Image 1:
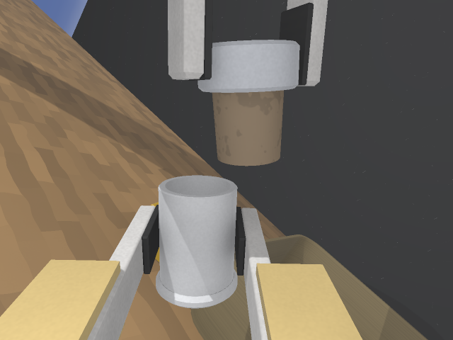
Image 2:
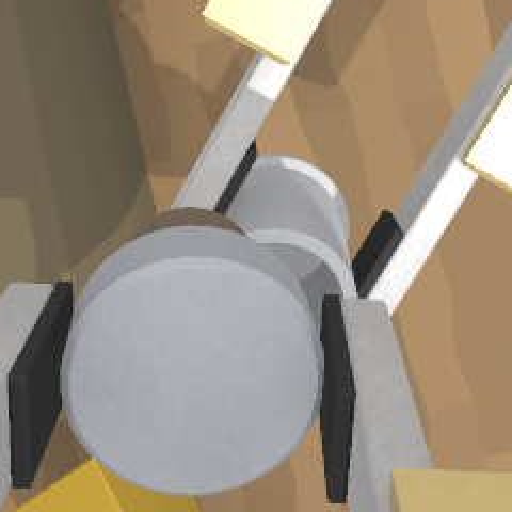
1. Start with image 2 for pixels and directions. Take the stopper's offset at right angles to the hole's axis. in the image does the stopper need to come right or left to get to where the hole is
right
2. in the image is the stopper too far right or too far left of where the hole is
too far left
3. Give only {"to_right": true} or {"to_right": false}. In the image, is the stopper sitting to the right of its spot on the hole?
{"to_right": false}
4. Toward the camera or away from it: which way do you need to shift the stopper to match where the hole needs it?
Away
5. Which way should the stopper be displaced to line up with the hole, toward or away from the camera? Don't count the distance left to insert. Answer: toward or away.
away
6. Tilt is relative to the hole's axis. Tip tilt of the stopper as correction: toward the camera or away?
As correction, the tip should be tilted 2.3° toward the camera.
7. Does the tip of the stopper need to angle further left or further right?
Further right
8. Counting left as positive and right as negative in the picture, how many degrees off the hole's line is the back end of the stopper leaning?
-5.5°
